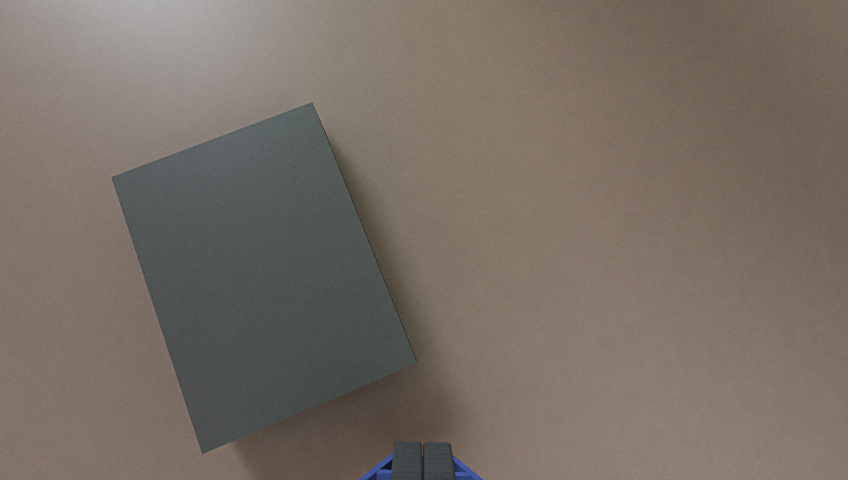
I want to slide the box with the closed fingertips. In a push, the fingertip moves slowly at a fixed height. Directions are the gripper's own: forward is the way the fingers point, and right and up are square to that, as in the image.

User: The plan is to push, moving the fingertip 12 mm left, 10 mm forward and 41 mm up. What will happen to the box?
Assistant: It slides, and turns counterclockwise by about 20° (seen from above).

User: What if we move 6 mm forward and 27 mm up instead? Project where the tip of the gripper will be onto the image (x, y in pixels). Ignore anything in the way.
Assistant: (425, 353)

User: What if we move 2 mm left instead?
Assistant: (415, 457)

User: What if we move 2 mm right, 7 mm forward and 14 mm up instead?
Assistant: (431, 396)
